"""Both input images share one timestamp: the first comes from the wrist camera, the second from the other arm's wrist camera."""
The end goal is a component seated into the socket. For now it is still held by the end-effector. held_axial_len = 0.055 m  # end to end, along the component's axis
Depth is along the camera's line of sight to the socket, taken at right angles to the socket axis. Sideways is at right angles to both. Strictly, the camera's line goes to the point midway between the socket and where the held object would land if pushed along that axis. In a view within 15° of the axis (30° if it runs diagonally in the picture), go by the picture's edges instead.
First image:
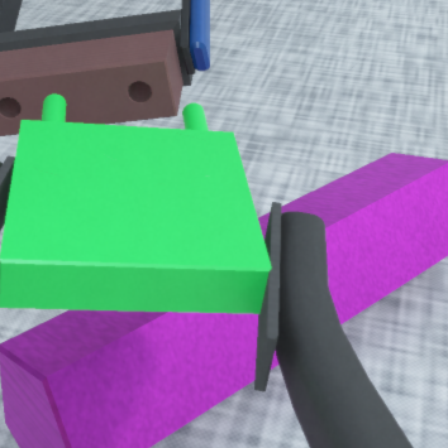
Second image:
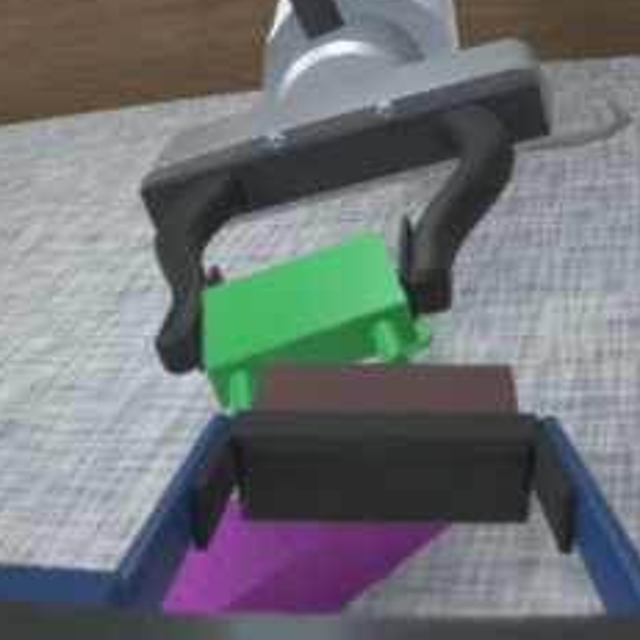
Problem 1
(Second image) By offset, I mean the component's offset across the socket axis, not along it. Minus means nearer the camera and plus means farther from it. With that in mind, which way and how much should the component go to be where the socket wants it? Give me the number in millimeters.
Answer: -2 mm
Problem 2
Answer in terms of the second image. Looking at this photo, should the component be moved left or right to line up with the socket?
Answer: It should be moved right.
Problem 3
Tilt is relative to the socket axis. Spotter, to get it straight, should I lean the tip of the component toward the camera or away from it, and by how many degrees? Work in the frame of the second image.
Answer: Away from the camera, 4°
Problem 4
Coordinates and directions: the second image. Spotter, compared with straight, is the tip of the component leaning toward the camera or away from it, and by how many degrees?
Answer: Toward the camera, 4°
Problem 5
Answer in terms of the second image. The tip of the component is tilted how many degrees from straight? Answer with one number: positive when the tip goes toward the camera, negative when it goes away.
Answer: +4°
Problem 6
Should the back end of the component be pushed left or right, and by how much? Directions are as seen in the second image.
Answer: Right, 9°
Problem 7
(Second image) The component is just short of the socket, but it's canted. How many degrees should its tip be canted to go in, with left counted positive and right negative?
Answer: +9°
